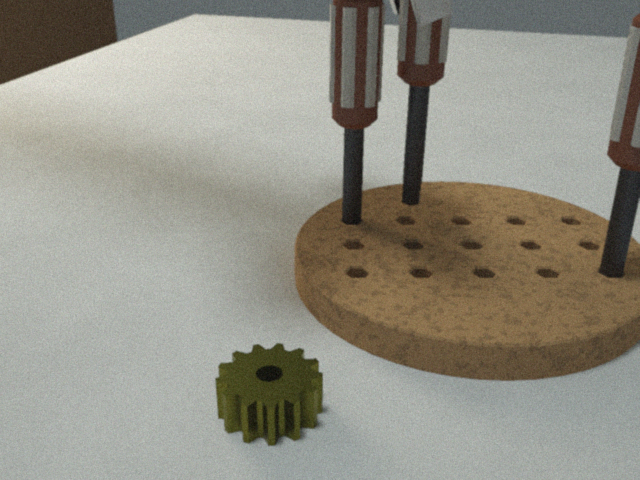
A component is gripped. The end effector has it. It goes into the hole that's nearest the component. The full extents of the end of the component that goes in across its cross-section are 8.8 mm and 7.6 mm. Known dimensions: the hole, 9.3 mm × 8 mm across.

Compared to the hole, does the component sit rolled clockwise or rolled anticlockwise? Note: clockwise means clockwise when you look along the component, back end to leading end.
anticlockwise

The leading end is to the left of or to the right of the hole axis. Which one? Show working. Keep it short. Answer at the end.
Leading end at x=410, y=202, hole at x=406, y=220
Gap along the axis ≈ 6.8 mm
Pushed straight in, it lands at x=409, y=216
Its miss has a component of 2.8 px to the right
Scale that way ≈ 2.23 px/mm
Offset = 2.8 / 2.23 = 1.3 mm
Answer: right

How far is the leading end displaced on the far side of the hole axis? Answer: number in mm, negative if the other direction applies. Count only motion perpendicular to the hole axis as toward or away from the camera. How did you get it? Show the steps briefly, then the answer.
Leading end at x=410, y=202, hole at x=406, y=220
Gap along the axis ≈ 6.8 mm
Pushed straight in, it lands at x=409, y=216
Its miss has a component of 4.2 px further from the camera
Scale that way ≈ 0.91 px/mm
Offset = 4.2 / 0.91 = 4.6 mm
Answer: 4.6
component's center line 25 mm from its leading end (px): x=414, y=150
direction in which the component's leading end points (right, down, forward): [-0.01, 0.89, 0.47]
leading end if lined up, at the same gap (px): x=407, y=206
